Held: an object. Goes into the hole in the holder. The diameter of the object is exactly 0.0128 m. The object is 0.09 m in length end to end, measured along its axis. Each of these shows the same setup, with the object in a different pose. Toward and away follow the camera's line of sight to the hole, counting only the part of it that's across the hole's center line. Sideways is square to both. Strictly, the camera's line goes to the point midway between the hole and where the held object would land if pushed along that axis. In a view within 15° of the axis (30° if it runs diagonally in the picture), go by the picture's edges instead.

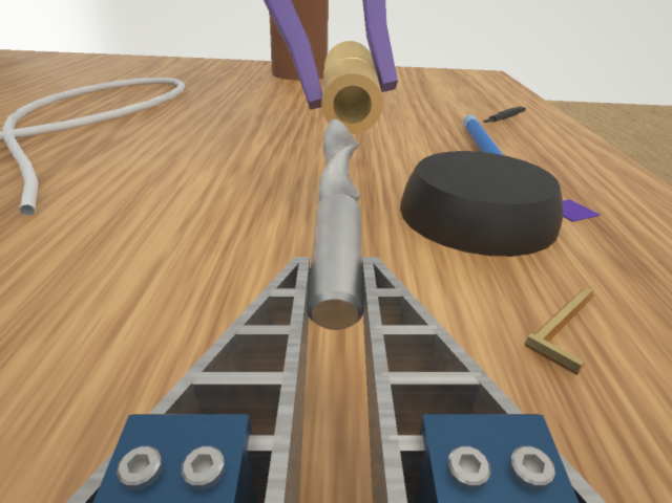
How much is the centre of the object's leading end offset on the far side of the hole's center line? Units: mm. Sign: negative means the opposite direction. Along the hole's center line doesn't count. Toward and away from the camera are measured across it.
1.7
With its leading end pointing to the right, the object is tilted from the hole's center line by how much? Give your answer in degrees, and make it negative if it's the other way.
2
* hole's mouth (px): (352, 105)
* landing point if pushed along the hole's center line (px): (340, 109)
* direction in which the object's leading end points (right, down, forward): [0.03, -0.65, 0.76]

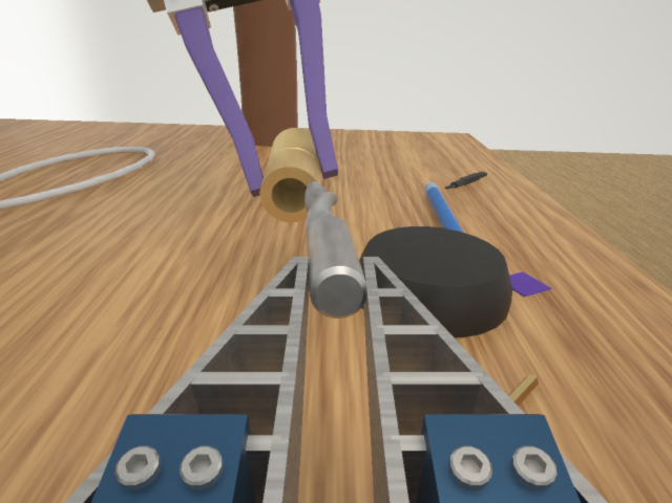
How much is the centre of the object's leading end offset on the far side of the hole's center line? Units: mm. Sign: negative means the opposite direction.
-4.9
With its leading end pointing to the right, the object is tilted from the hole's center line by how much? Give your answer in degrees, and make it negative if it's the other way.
-2
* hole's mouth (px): (290, 195)
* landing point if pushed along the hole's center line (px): (320, 187)
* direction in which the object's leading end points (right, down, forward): [-0.08, -0.36, 0.93]

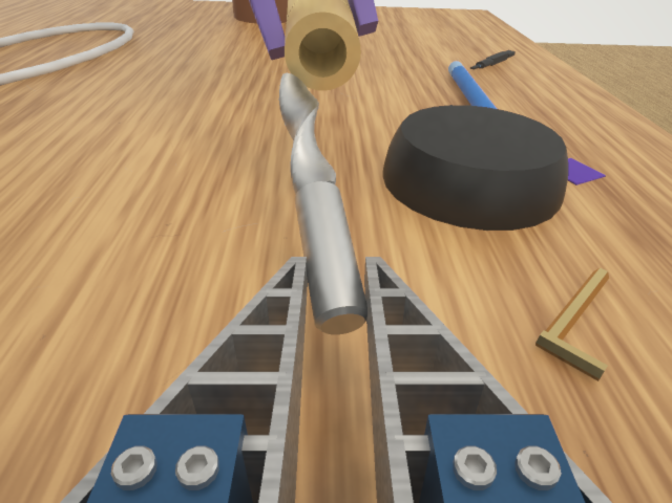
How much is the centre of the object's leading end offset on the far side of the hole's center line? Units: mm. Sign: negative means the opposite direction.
10.0
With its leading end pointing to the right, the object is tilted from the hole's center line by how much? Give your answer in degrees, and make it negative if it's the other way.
-7
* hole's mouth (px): (322, 53)
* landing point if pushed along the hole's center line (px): (295, 84)
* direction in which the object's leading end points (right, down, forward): [-0.17, -0.81, 0.56]

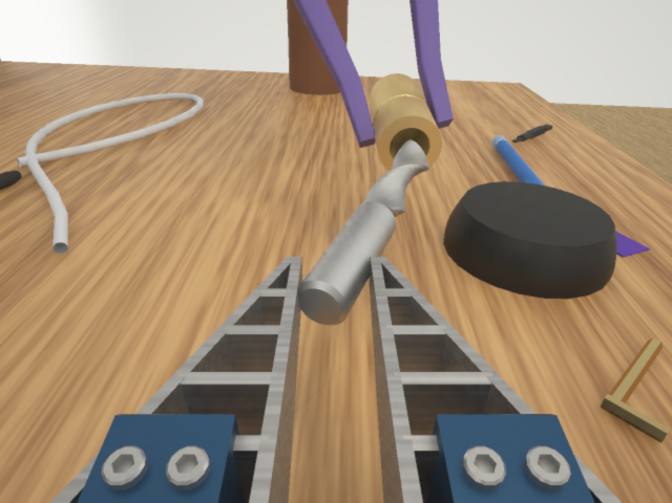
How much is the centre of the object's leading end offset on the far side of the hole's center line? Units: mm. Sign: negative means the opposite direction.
-1.2
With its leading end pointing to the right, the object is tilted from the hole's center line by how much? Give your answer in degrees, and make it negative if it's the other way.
20
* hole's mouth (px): (409, 147)
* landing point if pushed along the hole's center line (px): (413, 143)
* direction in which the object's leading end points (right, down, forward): [0.37, -0.54, 0.76]
